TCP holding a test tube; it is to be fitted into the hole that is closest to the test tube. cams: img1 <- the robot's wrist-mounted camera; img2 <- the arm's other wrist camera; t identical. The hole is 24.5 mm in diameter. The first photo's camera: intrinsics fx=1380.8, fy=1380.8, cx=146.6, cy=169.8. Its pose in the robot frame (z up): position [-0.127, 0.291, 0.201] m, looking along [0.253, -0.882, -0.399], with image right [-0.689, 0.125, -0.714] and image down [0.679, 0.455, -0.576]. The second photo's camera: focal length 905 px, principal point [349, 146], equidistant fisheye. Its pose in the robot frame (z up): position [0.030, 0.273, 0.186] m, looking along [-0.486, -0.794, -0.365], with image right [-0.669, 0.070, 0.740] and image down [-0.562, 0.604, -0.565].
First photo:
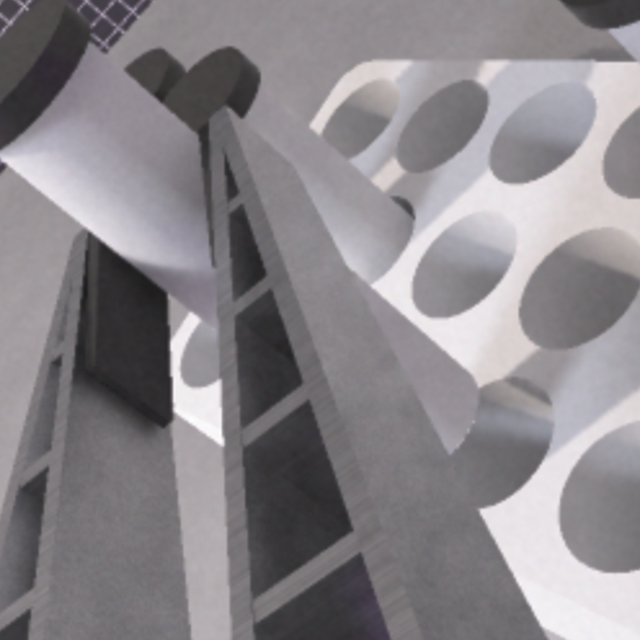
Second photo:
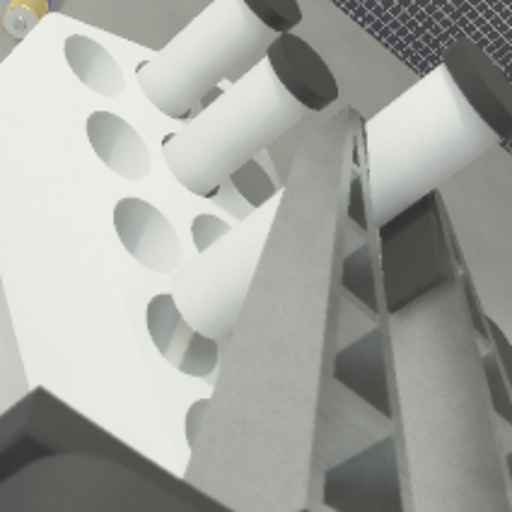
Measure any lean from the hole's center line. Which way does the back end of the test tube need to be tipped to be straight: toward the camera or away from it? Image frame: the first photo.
The back end needs to be tipped toward the camera.
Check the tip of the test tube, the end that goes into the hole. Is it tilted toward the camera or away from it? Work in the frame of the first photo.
Toward the camera
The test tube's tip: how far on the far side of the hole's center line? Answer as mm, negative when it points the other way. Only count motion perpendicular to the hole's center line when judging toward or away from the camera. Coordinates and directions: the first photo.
1.3
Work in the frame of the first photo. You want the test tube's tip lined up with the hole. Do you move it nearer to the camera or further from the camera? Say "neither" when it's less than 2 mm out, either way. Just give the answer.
neither
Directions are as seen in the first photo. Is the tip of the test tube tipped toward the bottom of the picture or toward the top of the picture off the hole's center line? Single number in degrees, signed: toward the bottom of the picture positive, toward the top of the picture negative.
1
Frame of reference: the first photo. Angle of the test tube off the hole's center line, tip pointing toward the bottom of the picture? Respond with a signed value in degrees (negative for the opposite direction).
1
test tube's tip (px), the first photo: [430, 422]
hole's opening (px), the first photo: [490, 442]
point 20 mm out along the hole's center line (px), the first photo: [413, 379]
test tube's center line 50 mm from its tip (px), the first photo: [217, 243]
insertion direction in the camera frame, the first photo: [0.71, 0.58, 0.40]
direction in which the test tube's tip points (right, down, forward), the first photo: [0.71, 0.60, 0.37]
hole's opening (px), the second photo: [182, 334]
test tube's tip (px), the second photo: [199, 306]
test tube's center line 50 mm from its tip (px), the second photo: [348, 194]
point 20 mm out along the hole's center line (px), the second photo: [235, 296]
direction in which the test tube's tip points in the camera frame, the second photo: [-0.74, 0.58, 0.33]
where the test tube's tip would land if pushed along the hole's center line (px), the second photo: [171, 326]
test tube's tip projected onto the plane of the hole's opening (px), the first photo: [472, 455]
